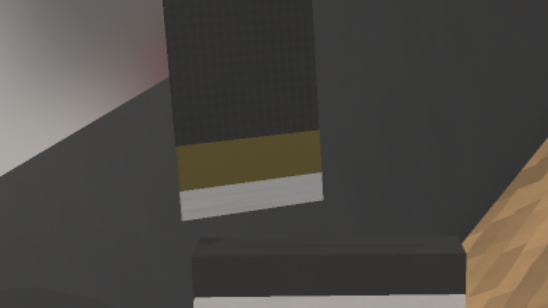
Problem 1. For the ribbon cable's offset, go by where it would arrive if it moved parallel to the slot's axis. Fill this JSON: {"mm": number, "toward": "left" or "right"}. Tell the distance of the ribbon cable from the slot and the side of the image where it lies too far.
{"mm": 9.6, "toward": "left"}
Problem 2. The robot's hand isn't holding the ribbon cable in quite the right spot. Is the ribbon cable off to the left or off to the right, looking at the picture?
It's off to the left.
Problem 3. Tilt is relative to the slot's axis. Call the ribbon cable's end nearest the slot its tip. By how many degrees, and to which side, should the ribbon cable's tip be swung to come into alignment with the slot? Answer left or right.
2 degrees, left
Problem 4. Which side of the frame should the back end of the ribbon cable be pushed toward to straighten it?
Right
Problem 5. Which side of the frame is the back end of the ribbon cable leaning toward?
Left
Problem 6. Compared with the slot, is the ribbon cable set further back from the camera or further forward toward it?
Further back
